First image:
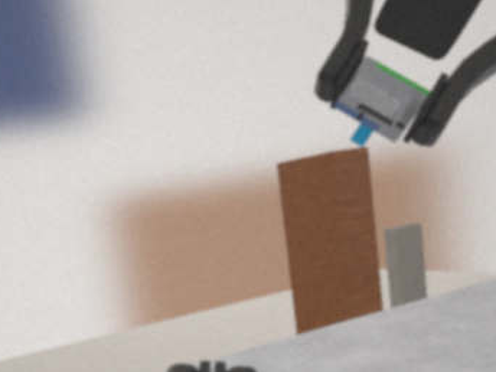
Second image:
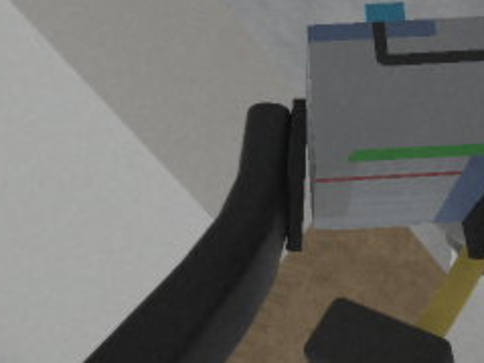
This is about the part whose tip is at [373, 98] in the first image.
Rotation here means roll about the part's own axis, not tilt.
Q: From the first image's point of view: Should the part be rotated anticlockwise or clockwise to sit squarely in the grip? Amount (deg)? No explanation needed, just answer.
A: anticlockwise, 6 degrees
